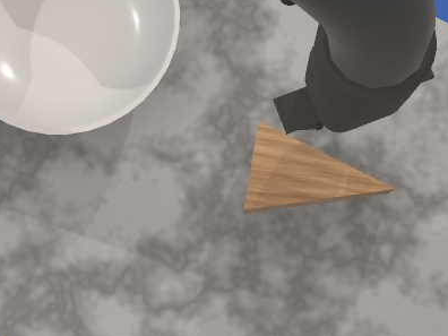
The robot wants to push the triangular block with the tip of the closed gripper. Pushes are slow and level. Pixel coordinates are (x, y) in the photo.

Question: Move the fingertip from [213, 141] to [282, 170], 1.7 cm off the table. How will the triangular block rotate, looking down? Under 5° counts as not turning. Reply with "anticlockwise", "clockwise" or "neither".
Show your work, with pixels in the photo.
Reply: In the photo, it goes mostly right.
The center of mass is at [298, 175].
The push's line passes through the center of mass.
Pushing right, through the center of mass, slides it with almost no turn.
Answer: neither
